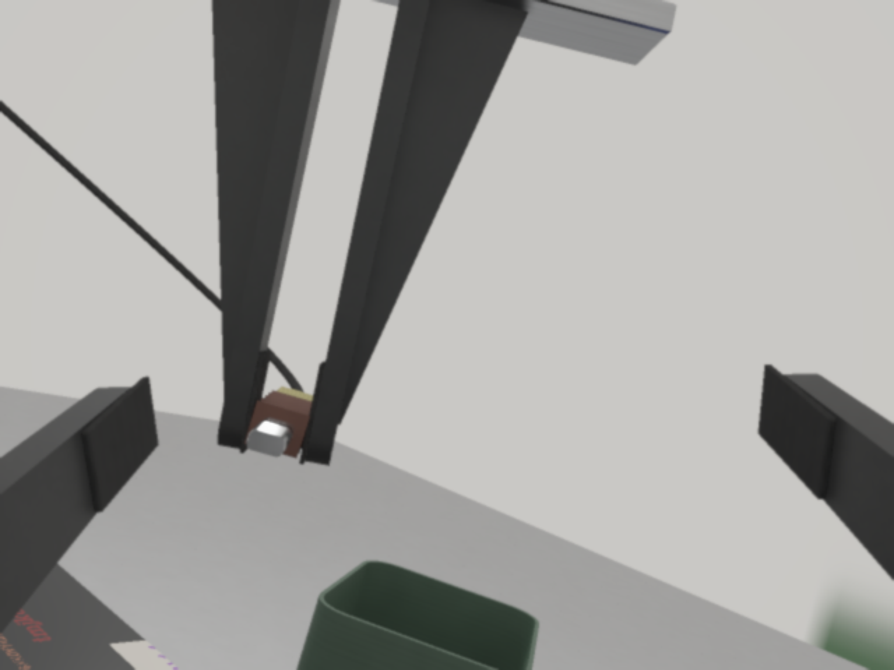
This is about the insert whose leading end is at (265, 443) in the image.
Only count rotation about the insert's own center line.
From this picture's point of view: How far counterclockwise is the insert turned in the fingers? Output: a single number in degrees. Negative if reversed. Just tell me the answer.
-5
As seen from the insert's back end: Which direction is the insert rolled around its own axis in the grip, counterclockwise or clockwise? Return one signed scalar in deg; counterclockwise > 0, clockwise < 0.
5
